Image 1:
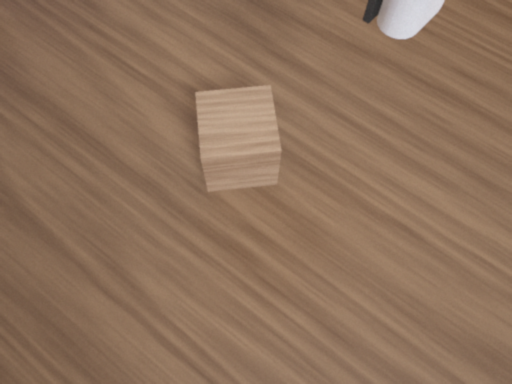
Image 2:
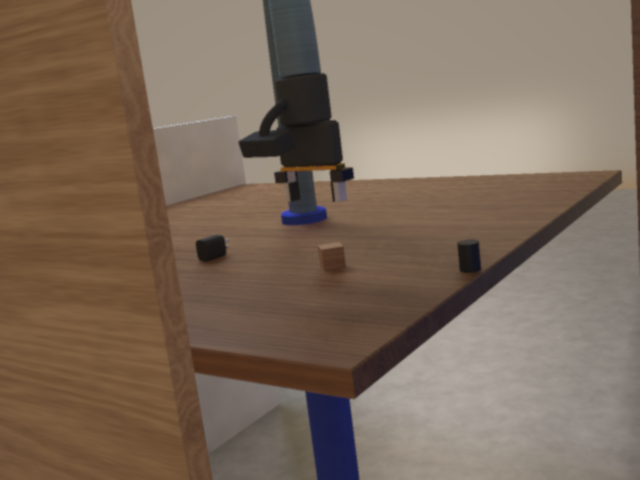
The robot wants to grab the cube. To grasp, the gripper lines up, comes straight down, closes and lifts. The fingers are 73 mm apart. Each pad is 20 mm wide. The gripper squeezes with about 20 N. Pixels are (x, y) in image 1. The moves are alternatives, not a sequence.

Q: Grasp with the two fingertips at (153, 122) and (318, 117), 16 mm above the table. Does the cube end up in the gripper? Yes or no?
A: Yes

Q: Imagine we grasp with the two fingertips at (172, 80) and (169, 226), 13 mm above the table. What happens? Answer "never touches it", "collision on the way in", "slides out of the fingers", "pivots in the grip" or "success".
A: never touches it

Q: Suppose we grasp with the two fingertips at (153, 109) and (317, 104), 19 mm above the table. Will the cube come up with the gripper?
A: Yes.

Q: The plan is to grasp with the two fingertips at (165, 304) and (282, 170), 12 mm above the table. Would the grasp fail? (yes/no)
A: yes

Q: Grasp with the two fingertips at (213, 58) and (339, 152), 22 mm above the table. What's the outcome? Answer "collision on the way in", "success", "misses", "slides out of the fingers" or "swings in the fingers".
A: slides out of the fingers

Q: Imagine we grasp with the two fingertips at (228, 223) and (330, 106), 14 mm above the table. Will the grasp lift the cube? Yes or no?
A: No
